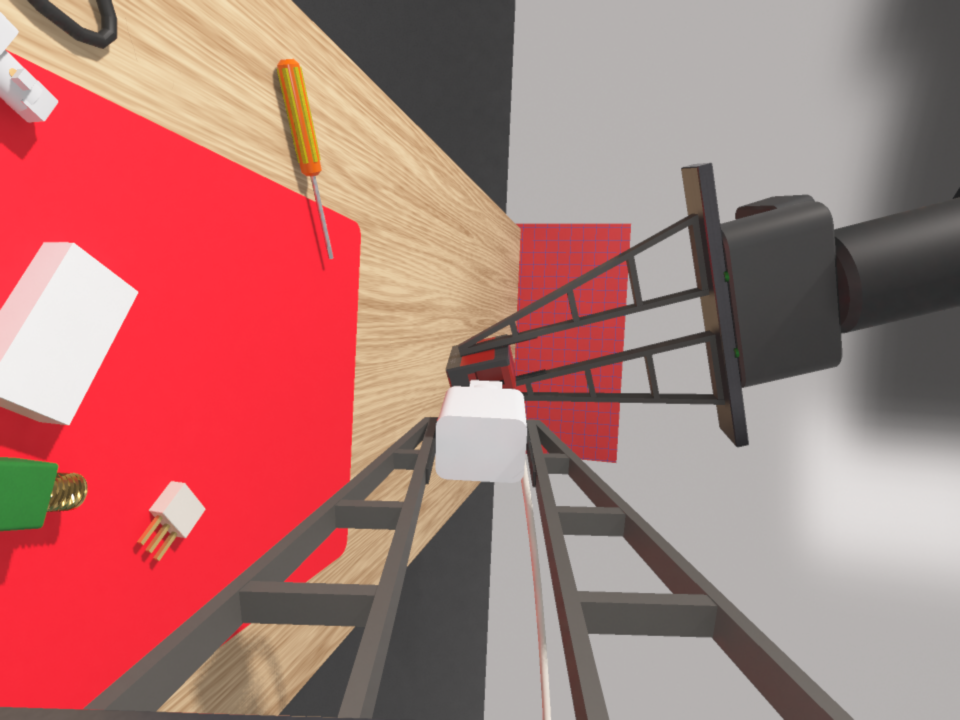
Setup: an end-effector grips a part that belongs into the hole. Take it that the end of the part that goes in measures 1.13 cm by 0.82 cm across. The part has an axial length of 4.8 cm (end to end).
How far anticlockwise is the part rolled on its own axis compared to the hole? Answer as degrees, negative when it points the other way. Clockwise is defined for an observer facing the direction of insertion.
-15.8

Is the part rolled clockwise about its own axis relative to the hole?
Yes

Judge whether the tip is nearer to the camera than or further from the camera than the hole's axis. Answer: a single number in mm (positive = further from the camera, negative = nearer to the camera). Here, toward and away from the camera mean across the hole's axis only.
-8

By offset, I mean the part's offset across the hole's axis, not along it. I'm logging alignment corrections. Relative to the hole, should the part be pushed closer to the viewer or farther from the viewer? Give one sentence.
It should be pushed farther from the viewer.

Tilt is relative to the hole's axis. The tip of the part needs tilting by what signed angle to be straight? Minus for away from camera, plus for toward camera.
+2.0°

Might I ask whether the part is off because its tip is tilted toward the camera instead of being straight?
No
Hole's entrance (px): (489, 378)
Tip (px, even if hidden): (485, 391)
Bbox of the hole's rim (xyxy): [474, 366, 504, 389]
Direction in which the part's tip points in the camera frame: [0.04, -0.28, 0.96]
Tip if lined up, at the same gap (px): (487, 411)
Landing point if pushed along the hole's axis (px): (488, 360)
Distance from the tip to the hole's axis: 8 mm
